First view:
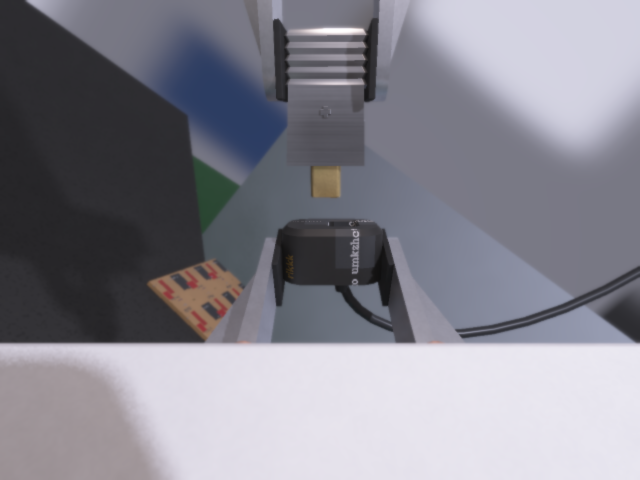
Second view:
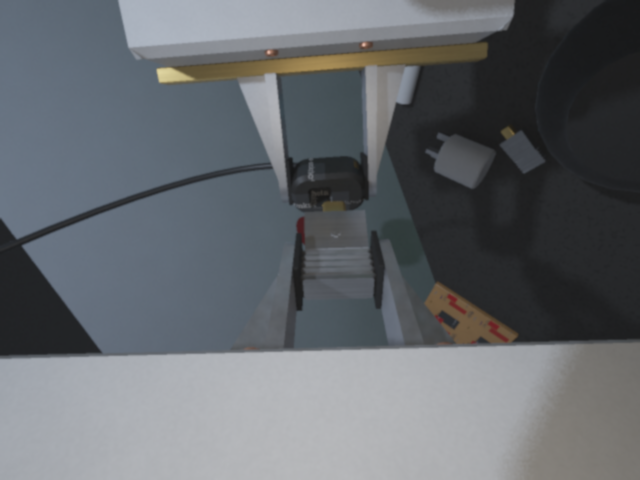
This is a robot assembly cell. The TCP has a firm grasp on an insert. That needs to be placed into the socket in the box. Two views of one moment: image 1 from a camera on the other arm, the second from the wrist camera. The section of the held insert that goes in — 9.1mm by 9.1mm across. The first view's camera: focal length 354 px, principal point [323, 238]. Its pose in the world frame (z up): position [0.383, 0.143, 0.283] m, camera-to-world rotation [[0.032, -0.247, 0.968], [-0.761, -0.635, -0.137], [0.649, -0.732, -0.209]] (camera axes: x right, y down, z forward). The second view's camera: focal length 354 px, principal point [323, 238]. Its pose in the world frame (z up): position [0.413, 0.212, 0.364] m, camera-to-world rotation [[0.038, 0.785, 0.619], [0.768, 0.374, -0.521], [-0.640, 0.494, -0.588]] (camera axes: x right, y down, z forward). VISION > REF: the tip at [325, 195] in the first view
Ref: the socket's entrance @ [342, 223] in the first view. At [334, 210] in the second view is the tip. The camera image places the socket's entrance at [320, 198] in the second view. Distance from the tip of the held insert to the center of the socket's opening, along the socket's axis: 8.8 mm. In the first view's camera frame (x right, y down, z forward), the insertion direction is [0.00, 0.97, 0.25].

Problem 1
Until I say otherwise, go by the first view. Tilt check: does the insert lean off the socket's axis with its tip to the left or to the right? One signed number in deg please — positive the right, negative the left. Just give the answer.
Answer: 0
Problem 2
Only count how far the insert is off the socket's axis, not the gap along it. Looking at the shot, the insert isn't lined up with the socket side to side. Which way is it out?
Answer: Left
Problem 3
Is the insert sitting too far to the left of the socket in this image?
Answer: Yes
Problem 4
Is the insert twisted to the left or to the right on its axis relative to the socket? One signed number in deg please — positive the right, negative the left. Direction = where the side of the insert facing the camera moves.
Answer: -2
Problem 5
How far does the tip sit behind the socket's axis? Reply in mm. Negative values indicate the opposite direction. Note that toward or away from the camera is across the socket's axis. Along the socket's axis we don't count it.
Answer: 1
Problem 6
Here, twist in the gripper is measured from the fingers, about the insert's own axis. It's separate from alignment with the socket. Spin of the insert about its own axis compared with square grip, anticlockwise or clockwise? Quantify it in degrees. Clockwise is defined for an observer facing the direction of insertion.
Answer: 0°
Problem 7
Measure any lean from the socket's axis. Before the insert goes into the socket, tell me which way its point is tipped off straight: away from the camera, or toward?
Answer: Away
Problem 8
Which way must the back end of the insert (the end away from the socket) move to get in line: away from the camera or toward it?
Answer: Away from the camera
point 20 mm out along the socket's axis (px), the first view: [343, 159]
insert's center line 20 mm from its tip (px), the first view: [326, 129]
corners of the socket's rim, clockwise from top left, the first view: [327, 220], [355, 220], [358, 226], [327, 226]
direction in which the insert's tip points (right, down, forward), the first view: [0.00, 0.96, 0.28]
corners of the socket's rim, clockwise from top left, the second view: [308, 189], [331, 187], [332, 206], [310, 208]
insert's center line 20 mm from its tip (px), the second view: [335, 239]
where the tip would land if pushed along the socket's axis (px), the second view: [333, 199]
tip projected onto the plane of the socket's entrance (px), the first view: [325, 222]
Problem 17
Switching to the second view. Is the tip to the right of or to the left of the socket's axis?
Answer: right
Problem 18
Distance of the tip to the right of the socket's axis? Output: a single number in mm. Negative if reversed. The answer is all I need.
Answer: 5
